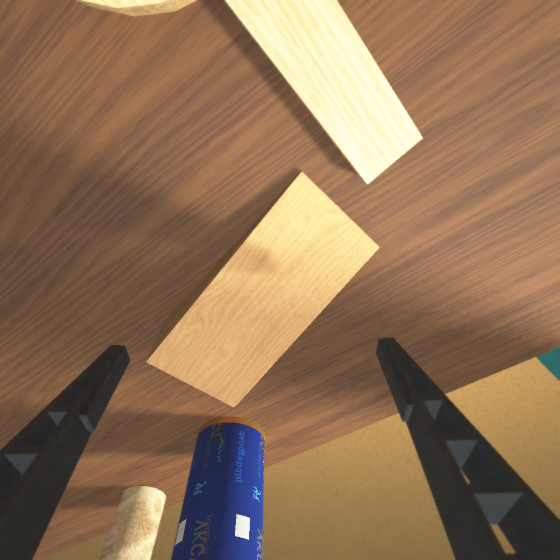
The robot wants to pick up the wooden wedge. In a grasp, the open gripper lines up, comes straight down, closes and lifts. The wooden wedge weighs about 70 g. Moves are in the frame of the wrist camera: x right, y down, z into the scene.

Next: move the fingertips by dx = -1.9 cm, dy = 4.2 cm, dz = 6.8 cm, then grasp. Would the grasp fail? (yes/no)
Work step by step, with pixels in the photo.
Open fingertips: [152, 395] and [310, 390]
Their height above the table: 2.1 cm
Way in: clear.
The fingers overlap it by 1.2 cm from their tips.
They only catch its edge, so the first finger pushes it aside.
Answer: yes
